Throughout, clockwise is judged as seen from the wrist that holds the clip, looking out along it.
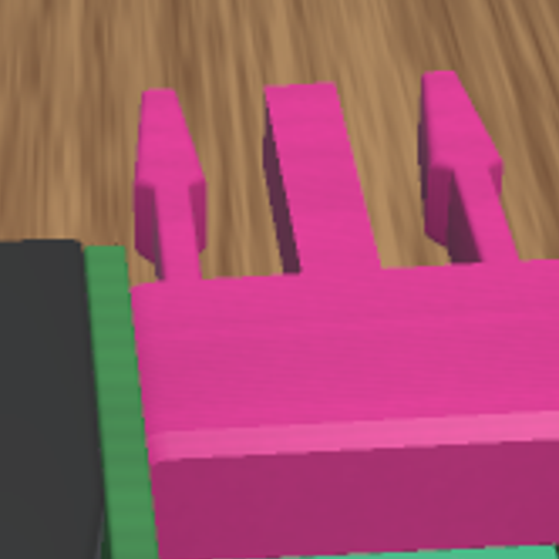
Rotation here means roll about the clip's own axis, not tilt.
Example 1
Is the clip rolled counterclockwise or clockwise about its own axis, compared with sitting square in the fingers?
Counterclockwise
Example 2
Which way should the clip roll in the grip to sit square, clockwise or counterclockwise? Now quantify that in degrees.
Clockwise, 5 deg
